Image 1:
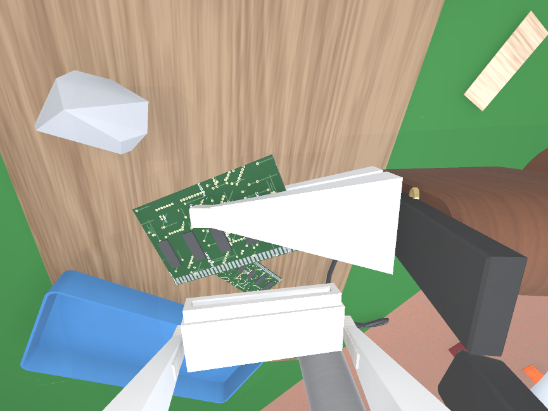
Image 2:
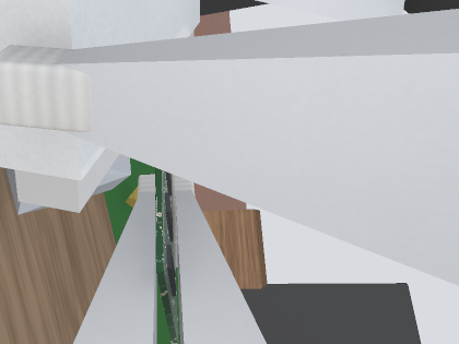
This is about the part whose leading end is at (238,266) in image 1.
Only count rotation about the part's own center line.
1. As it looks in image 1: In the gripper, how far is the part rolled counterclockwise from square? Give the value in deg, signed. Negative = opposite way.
-1
